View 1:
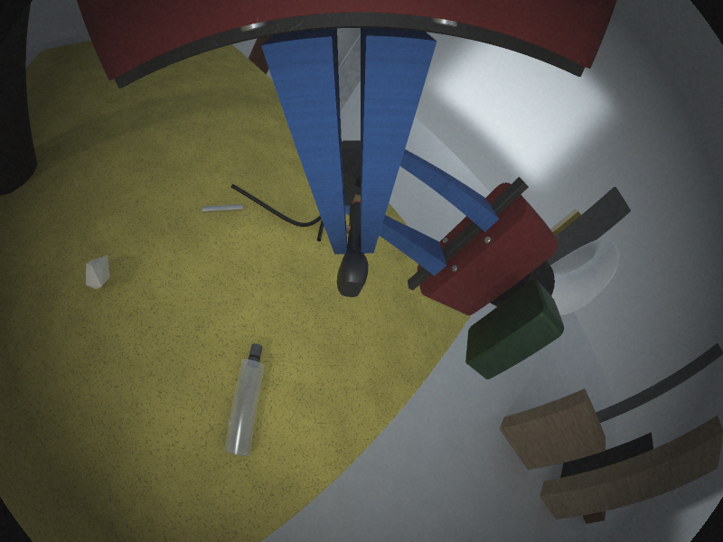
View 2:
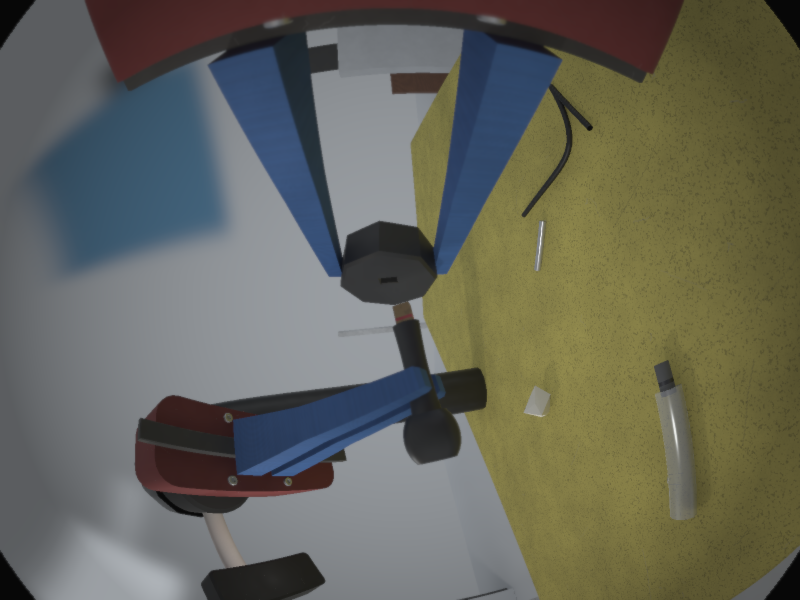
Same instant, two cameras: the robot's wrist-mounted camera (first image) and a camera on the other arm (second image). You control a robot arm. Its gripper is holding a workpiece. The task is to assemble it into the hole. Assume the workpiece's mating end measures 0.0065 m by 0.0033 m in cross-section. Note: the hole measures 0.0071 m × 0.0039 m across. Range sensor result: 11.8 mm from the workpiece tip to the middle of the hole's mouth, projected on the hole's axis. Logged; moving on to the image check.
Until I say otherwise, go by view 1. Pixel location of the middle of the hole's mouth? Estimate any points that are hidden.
[359, 182]
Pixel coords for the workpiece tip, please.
[356, 198]
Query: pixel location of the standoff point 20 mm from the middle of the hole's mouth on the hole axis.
[360, 200]
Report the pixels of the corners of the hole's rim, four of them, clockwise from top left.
[358, 175], [364, 178], [359, 187], [353, 185]
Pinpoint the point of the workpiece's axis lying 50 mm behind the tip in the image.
[352, 275]
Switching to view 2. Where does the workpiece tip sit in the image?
[401, 305]
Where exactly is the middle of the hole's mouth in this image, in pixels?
[388, 280]
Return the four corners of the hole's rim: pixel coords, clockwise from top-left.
[379, 278], [396, 277], [397, 282], [380, 284]
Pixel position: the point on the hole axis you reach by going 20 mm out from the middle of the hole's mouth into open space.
[389, 326]
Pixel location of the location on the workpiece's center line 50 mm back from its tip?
[432, 438]
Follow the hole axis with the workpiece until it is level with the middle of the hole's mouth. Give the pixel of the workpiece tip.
[400, 279]
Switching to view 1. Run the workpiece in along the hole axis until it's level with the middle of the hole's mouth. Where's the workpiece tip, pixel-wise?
[356, 188]
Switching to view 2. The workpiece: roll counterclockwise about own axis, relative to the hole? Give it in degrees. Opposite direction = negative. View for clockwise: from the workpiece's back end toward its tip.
9
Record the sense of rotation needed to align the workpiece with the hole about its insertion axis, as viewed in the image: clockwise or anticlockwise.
clockwise
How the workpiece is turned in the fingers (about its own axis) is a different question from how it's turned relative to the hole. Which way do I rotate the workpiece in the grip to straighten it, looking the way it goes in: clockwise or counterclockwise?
counterclockwise
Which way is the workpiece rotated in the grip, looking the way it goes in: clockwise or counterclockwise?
clockwise
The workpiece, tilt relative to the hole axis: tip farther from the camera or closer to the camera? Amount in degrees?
Farther, 1°
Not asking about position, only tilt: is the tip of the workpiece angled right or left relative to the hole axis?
Left
